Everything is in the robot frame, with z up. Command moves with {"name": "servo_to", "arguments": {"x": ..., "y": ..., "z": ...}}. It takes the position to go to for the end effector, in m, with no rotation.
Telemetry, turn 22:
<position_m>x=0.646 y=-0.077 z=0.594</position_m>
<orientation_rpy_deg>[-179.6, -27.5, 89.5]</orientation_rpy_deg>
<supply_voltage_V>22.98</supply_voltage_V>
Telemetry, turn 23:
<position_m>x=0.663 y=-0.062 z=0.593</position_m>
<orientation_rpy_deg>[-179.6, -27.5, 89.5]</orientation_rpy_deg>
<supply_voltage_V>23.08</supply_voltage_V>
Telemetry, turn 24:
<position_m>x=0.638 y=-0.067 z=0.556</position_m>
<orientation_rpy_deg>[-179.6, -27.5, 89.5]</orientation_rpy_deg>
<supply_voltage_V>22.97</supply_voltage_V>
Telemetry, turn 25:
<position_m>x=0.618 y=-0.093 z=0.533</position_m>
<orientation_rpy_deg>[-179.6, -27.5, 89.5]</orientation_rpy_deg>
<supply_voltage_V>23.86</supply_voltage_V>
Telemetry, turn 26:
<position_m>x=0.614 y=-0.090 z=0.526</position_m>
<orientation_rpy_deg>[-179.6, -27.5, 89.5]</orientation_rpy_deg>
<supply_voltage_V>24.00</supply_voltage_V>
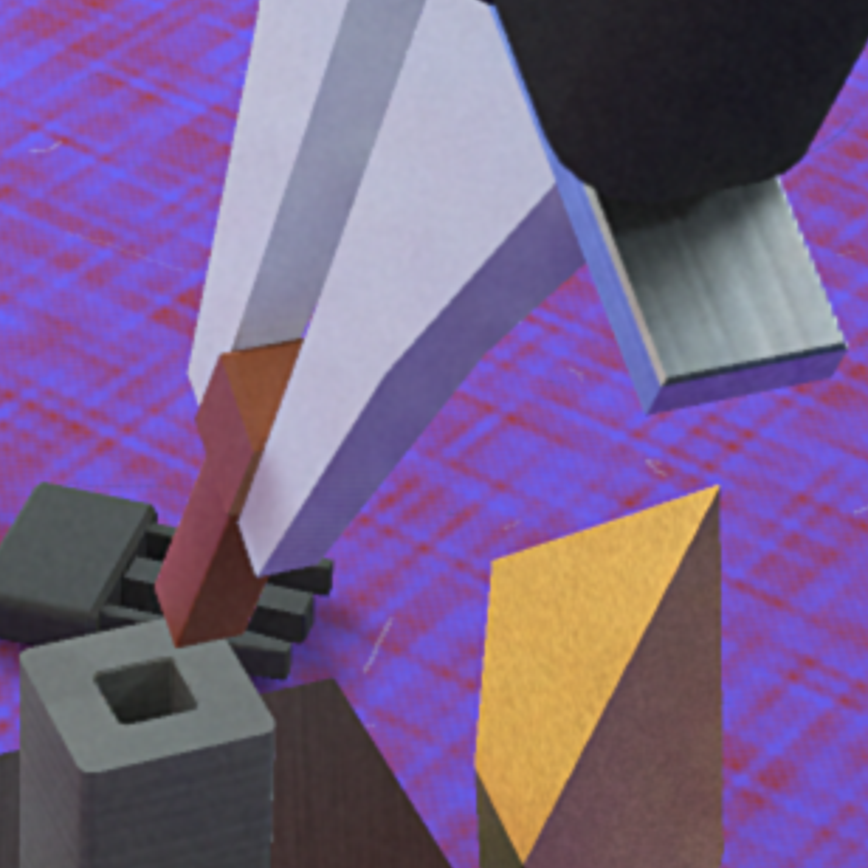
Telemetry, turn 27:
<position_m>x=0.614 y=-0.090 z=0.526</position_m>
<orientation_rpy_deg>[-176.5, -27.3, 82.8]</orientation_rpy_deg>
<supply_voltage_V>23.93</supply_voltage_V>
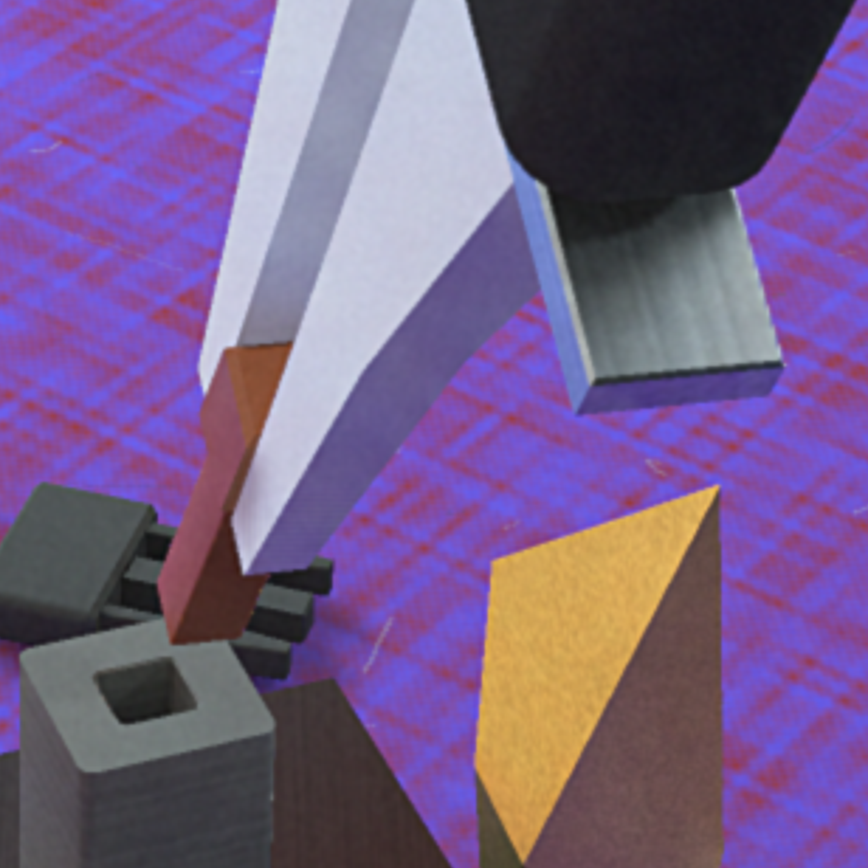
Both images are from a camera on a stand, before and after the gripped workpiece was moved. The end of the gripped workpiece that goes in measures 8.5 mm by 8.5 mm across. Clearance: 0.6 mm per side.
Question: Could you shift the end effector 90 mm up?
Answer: {"name": "servo_to", "arguments": {"x": 0.614, "y": -0.090, "z": 0.616}}

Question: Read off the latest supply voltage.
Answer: 23.93 V

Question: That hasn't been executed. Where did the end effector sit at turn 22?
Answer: x=0.646 y=-0.077 z=0.594
